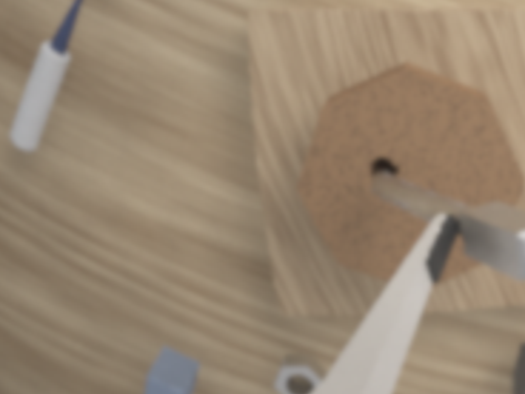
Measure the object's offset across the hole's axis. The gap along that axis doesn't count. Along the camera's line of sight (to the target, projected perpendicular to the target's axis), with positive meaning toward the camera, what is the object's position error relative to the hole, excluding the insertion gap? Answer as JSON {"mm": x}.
{"mm": -1.6}
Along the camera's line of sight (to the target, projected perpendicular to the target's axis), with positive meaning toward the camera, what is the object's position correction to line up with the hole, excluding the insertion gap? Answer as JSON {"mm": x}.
{"mm": 1.6}
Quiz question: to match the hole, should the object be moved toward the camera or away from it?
Toward it
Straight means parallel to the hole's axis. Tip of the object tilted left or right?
Left
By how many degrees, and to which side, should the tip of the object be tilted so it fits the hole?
27° to the right
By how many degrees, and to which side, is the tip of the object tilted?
27° to the left
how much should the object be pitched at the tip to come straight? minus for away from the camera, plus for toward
+11°
